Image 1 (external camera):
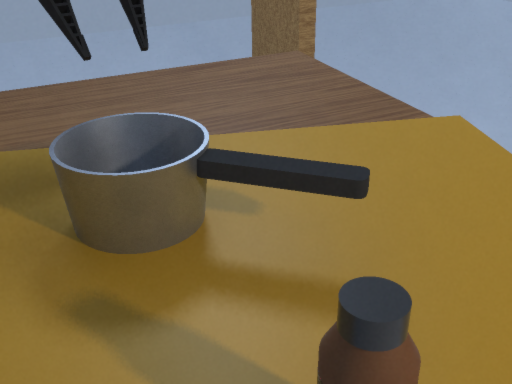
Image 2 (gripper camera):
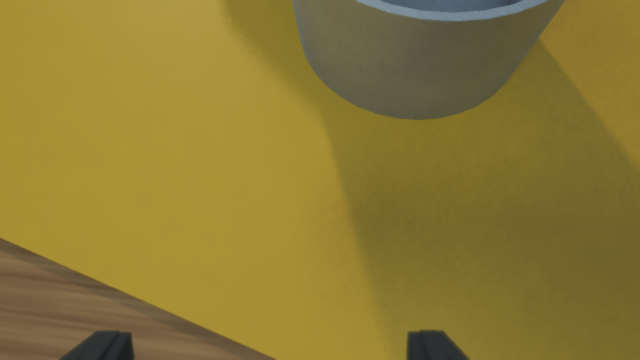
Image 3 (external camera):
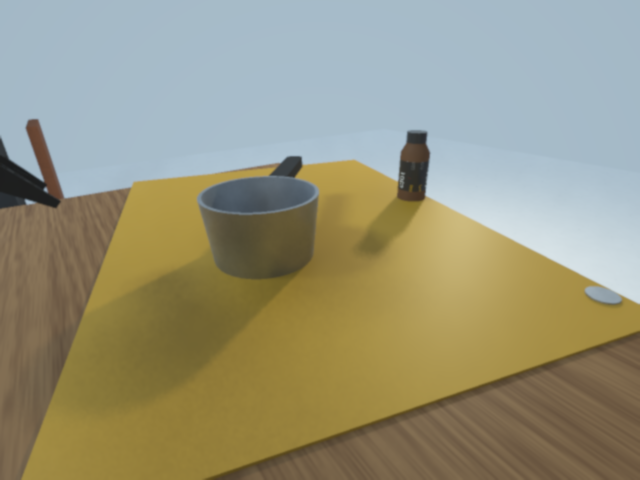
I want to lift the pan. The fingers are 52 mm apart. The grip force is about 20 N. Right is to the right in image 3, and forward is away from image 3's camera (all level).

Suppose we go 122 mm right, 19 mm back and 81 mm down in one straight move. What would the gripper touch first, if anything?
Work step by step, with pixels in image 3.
Path of the gripper's tip: (50, 195) to (213, 293)
Height above the table: 91 mm to 10 mm
Nothing is in the way.
Answer: Nothing
